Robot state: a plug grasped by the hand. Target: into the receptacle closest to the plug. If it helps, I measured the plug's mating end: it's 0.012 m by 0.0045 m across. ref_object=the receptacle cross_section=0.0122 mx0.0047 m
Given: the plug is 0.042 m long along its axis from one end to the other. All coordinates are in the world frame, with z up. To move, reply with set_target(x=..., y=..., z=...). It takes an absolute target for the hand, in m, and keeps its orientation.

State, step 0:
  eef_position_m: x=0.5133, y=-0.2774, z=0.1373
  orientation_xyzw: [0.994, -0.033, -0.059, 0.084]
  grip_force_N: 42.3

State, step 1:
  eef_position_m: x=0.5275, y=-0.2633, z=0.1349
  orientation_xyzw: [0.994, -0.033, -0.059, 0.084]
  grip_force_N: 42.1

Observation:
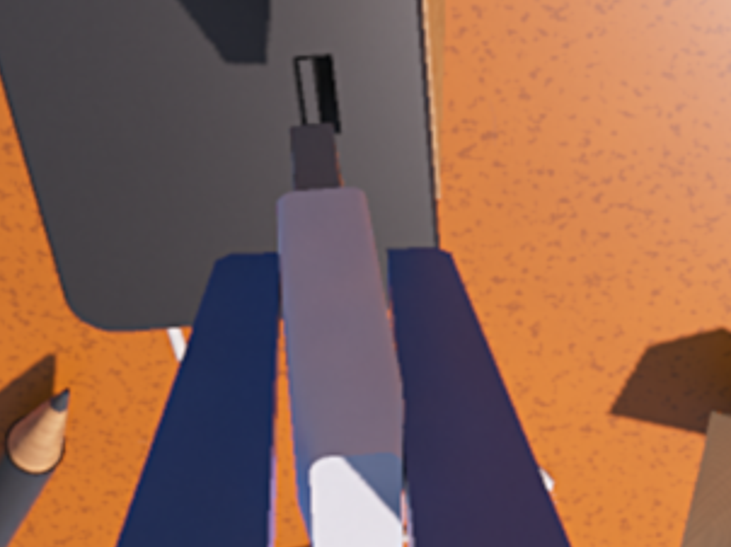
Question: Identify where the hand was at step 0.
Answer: x=0.5133, y=-0.2774, z=0.1373
